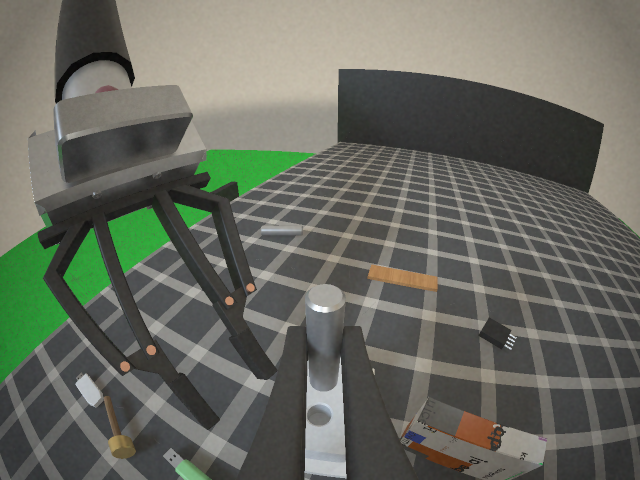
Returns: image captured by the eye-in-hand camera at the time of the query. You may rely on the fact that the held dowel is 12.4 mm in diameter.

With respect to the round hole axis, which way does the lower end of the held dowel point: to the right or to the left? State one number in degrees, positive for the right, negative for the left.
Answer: 0
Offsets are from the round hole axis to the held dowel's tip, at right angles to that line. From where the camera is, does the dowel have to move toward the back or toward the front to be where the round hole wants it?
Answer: front
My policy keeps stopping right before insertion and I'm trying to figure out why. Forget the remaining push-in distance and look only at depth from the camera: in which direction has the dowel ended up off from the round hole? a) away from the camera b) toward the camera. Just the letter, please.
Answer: a
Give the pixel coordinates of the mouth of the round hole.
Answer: [319, 414]
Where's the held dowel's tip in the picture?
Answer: [323, 380]
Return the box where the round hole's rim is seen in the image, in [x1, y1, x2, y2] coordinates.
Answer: [306, 403, 331, 425]
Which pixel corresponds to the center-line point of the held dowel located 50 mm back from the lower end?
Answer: [325, 300]
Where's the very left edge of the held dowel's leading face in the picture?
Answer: [312, 380]
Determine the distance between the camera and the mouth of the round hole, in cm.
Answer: 14.6 cm
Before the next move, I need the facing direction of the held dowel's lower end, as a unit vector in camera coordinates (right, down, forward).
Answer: [0.00, 0.86, 0.51]
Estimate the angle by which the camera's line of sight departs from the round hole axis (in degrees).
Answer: 22 degrees
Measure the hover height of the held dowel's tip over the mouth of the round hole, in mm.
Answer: 28.9 mm
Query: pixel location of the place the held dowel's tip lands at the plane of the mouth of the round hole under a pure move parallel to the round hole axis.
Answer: [323, 405]
